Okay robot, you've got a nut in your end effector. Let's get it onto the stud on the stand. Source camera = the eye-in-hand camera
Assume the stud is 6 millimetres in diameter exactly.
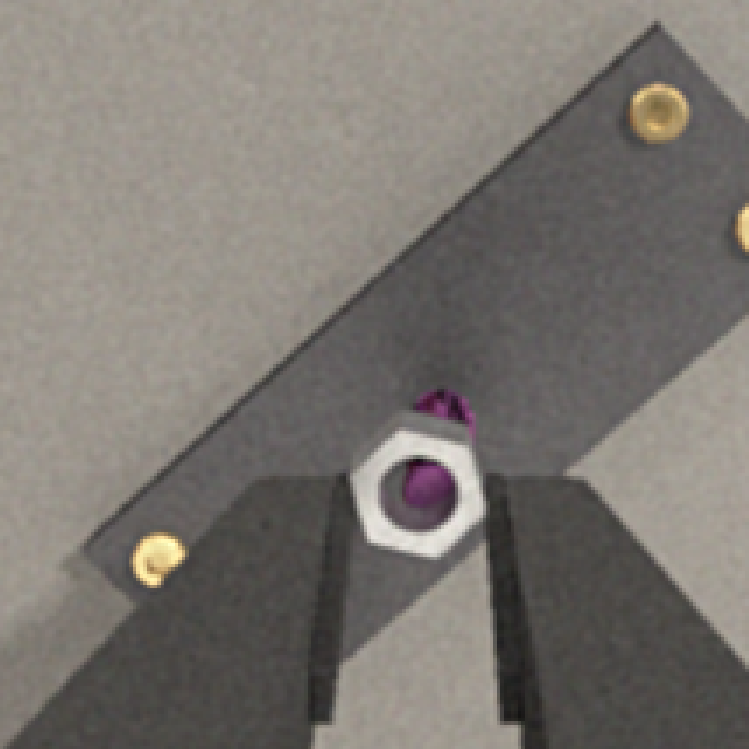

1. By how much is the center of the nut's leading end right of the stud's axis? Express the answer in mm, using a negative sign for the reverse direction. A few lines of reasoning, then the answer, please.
Leading end at (419, 469), stud at (438, 497)
Gap along the axis ≈ 0.3 mm
Pushed straight on, it lands at (419, 468)
Its miss has a component of 20.5 px left
Scale that way ≈ 12.2 px/mm
Offset = 20.5 / 12.2 = 1.7 mm
Answer: -1.7

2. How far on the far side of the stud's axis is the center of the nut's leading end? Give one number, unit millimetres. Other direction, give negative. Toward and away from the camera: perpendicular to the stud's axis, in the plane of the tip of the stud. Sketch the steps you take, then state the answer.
Leading end at (419, 469), stud at (438, 497)
Gap along the axis ≈ 0.3 mm
Pushed straight on, it lands at (419, 468)
Its miss has a component of 27.4 px closer to the camera
Scale that way ≈ 11.46 px/mm
Offset = 27.4 / 11.46 = 2.4 mm
Answer: -2.4

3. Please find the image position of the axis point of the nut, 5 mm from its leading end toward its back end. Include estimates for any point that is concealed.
(418, 494)

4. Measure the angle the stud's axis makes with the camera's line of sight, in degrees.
23°

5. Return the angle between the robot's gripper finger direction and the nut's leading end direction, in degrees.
0°

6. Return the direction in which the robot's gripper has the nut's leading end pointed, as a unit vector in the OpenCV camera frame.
[0.00, -0.20, 0.98]

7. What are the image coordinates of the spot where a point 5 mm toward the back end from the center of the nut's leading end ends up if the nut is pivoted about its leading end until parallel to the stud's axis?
(417, 493)
